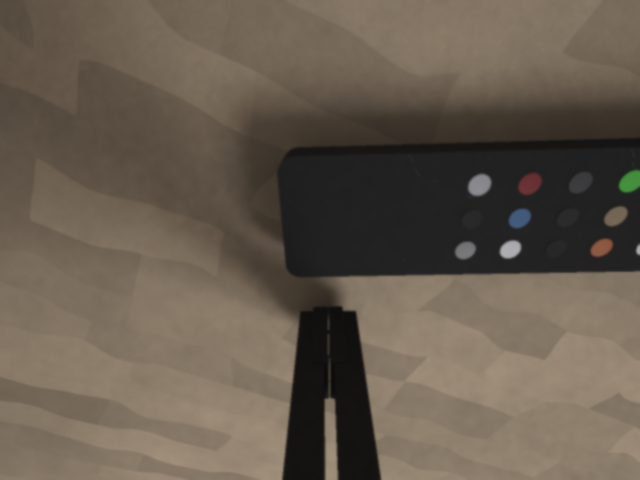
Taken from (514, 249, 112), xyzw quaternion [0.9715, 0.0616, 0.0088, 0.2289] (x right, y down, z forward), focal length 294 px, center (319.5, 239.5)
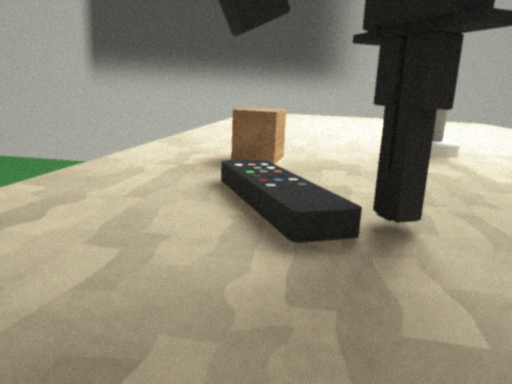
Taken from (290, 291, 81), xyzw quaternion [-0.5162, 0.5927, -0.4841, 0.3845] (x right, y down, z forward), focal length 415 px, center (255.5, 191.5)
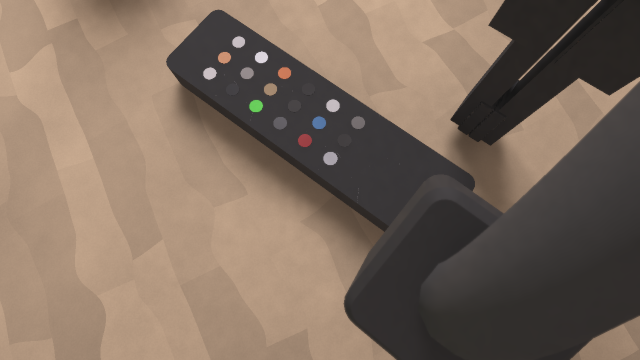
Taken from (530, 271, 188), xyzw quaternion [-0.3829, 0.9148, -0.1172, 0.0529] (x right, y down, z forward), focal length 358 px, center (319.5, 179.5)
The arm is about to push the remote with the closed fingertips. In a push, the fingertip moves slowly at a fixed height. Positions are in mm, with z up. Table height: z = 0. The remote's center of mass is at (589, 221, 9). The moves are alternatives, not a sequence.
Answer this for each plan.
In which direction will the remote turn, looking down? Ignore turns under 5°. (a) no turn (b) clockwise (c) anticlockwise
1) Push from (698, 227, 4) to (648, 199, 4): b
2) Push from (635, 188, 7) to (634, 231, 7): c
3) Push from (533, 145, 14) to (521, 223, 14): b
